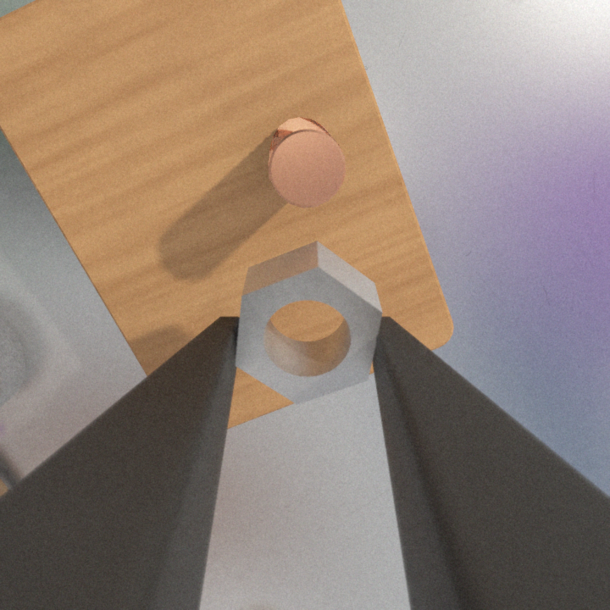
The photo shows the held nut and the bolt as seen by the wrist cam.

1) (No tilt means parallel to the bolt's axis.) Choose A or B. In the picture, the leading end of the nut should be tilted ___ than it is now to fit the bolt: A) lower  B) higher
A
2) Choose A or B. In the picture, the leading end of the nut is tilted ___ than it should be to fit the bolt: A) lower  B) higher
B
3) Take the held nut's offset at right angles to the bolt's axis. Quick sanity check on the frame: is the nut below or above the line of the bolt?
Below
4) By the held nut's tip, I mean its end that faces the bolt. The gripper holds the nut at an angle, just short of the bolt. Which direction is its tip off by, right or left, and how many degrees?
Right, 3 degrees
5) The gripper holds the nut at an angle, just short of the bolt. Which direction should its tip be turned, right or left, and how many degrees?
Left, 3 degrees
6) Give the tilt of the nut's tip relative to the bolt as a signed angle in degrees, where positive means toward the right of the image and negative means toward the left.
+3°
